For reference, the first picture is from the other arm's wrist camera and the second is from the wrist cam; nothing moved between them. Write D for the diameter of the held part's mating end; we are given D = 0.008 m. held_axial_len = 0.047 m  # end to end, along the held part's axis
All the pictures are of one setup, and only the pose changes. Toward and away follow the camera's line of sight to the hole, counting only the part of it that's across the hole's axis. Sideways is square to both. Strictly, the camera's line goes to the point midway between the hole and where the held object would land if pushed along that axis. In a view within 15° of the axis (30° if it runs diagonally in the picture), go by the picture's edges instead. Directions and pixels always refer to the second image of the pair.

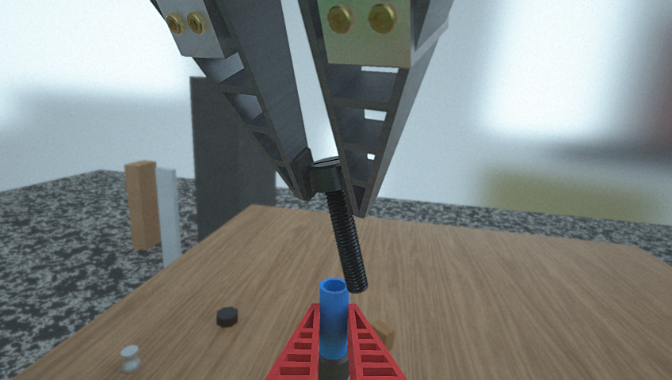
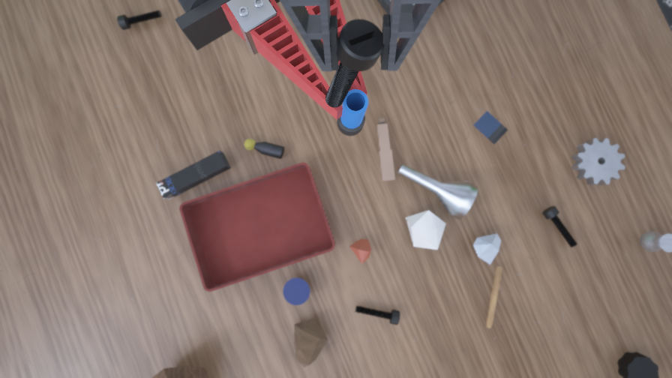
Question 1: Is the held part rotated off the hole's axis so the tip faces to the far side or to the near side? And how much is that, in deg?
10 degrees to the near side
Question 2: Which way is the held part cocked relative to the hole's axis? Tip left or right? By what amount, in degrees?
9 degrees left
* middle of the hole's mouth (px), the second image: (355, 101)

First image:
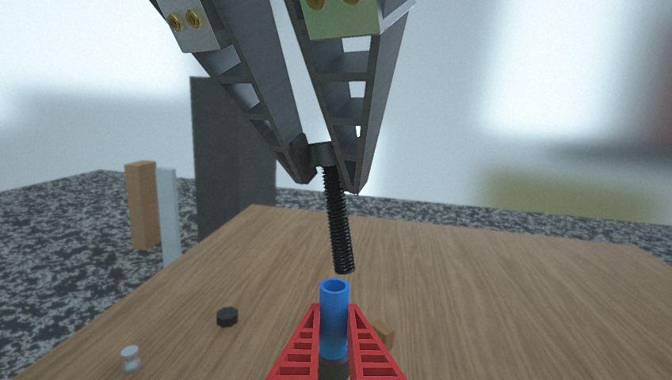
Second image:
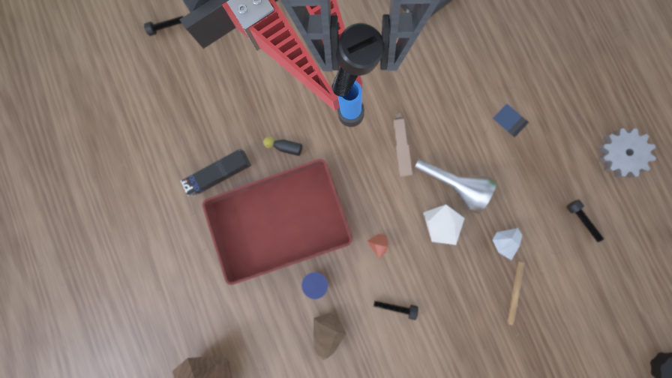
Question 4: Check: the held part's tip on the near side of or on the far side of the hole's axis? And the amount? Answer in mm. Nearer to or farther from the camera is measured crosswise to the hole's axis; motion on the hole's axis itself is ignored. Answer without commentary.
0.3 mm to the near side
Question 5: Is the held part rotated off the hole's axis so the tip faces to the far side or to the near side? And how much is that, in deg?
3 degrees to the far side
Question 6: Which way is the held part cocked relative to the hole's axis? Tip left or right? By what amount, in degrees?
11 degrees left
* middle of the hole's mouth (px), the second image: (349, 91)

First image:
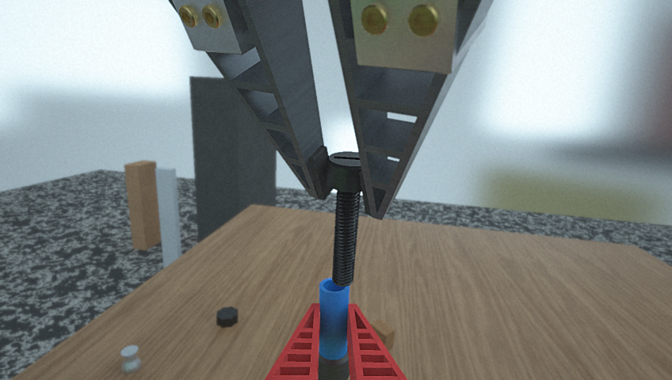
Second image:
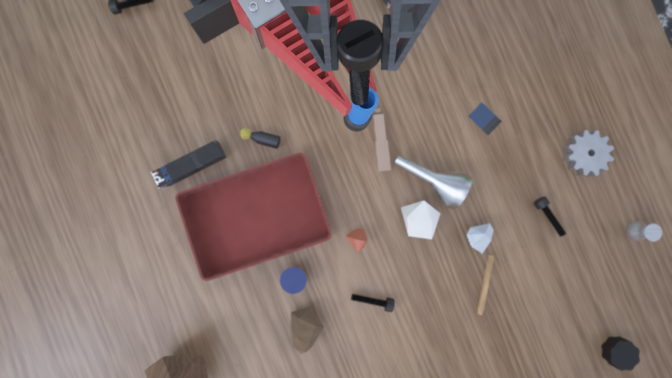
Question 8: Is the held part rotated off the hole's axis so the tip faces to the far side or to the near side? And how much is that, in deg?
5 degrees to the near side
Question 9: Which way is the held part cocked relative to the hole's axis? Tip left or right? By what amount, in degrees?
9 degrees right
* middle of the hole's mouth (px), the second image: (366, 99)

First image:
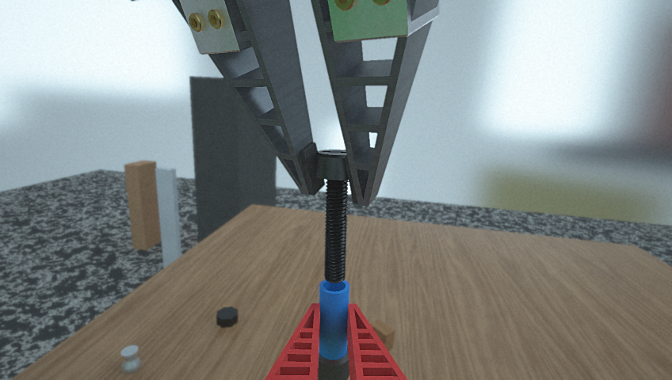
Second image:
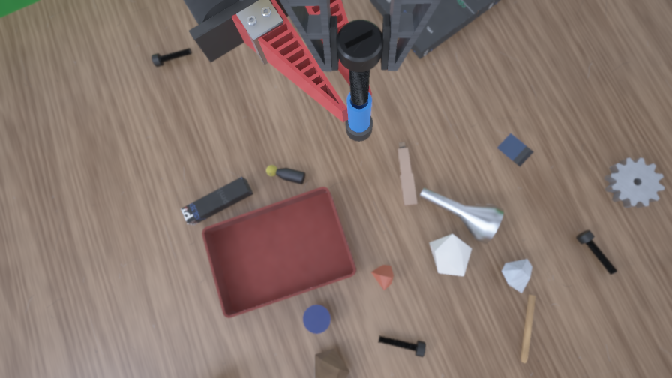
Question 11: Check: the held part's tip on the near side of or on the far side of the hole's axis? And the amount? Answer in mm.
0.0 mm
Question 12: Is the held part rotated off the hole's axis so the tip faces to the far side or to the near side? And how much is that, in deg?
0 degrees
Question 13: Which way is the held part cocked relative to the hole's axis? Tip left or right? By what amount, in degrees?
0 degrees
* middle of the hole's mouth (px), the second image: (359, 100)
